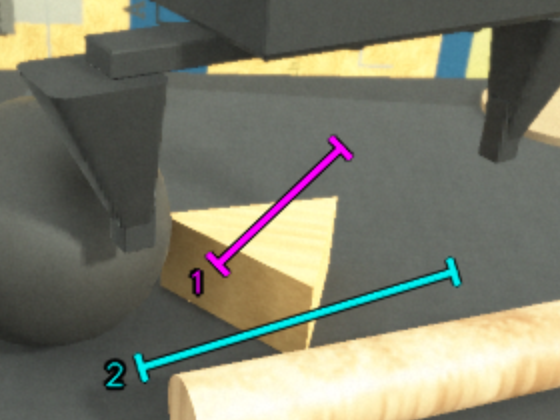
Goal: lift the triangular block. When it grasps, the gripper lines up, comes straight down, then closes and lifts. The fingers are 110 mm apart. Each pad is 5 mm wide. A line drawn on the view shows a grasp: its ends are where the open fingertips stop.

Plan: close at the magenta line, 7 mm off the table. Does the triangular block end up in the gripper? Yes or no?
No
